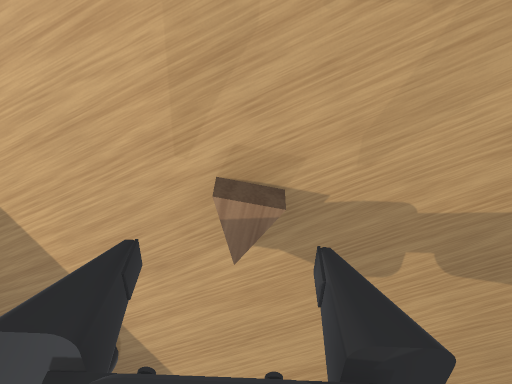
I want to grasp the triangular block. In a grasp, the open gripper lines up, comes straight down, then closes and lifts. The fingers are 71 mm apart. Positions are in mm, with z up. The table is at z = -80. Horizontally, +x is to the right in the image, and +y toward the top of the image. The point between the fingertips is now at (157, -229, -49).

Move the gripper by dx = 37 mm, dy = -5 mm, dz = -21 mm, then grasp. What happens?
A finger hits the triangular block on the way in.

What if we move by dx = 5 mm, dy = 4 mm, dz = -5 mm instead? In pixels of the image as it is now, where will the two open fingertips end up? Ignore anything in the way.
(154, 234) and (326, 241)

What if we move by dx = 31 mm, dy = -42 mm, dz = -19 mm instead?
(224, 289) and (365, 294)

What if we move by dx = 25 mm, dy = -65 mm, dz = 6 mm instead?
(210, 360) and (357, 366)

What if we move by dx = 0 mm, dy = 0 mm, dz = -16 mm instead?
(149, 227) and (311, 233)
